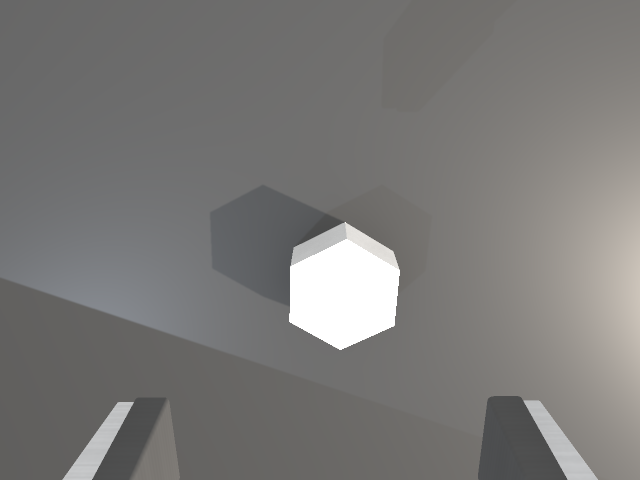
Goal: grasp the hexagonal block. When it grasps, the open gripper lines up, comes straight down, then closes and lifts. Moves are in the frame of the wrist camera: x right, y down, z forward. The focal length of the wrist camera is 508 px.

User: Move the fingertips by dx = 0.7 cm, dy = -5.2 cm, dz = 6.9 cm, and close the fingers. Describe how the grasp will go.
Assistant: It slips out as the fingers close.

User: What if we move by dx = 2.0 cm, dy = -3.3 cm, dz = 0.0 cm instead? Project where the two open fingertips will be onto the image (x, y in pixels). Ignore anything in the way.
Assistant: [267, 290] and [574, 288]

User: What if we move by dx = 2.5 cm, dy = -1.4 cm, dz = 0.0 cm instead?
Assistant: [289, 376] and [596, 375]

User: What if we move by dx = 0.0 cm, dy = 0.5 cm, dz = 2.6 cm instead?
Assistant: [202, 419] and [452, 418]

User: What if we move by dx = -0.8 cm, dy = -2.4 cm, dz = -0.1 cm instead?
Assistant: [139, 332] and [448, 331]

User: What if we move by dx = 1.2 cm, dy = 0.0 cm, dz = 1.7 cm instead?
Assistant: [242, 412] and [508, 411]

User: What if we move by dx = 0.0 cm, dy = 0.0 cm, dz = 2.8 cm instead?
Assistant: [204, 399] and [449, 398]
